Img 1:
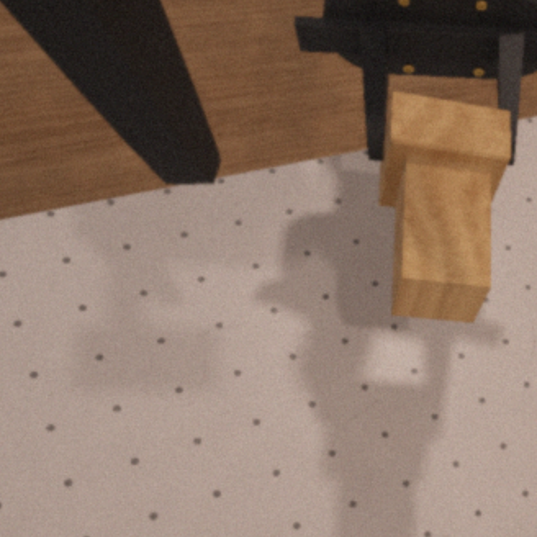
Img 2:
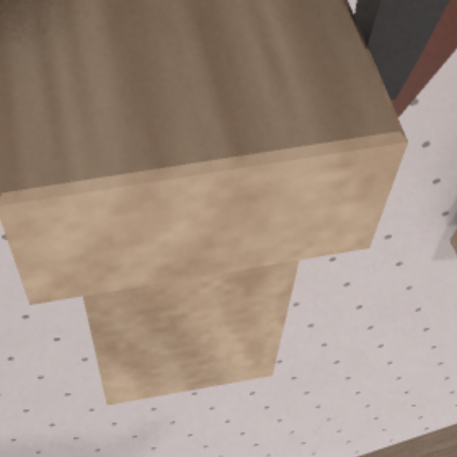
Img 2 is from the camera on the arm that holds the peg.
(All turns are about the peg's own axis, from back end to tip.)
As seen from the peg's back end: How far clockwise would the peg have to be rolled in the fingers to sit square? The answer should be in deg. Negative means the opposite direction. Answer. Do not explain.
11

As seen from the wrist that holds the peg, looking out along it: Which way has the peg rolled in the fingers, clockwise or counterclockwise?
Counterclockwise

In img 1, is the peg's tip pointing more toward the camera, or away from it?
Toward
